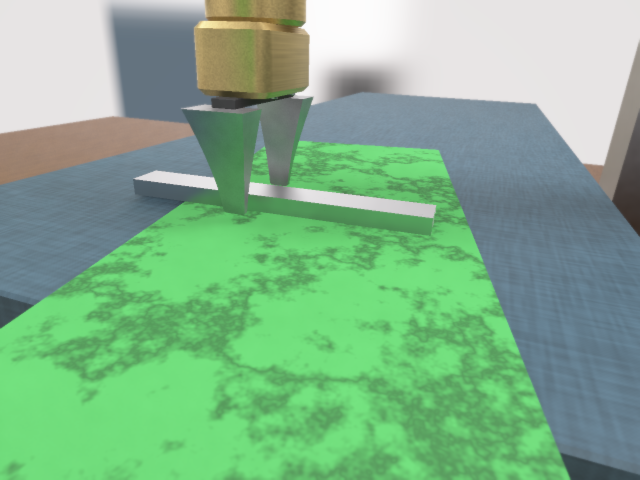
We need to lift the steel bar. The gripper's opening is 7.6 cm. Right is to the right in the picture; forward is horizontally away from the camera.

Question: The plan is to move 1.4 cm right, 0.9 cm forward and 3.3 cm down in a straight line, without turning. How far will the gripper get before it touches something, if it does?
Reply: About 0.7 cm
